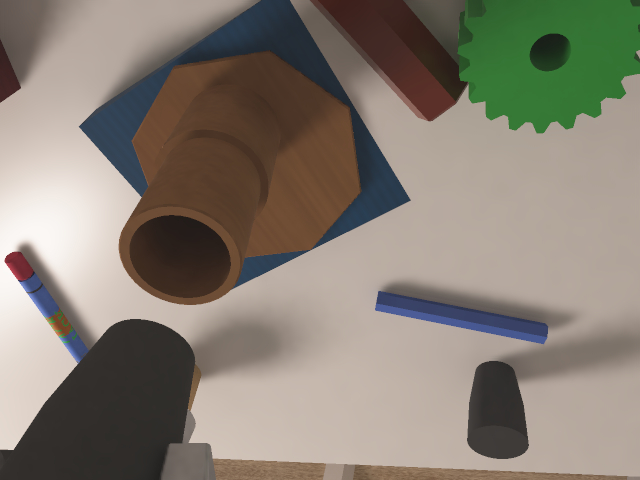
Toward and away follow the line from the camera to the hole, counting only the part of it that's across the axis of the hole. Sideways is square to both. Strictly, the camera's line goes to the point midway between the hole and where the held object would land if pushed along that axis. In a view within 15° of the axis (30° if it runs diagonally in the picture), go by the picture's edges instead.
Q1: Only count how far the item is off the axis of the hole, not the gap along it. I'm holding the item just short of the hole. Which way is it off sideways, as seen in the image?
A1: Right.
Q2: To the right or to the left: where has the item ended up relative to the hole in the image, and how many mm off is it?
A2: To the right, 1.1 mm
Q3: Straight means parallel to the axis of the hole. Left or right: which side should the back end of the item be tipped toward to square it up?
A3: Right
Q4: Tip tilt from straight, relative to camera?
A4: 3° toward the camera.
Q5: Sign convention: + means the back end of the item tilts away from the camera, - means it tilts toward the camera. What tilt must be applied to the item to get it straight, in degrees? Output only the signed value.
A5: -3
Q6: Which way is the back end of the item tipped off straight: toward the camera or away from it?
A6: The back end is tipped away from the camera.
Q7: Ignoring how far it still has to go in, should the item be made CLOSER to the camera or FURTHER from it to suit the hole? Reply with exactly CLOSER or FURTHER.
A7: FURTHER
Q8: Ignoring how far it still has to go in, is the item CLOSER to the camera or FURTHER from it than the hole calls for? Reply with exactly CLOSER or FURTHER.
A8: CLOSER
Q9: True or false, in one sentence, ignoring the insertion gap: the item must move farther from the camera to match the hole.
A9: True, it must move farther from the camera.
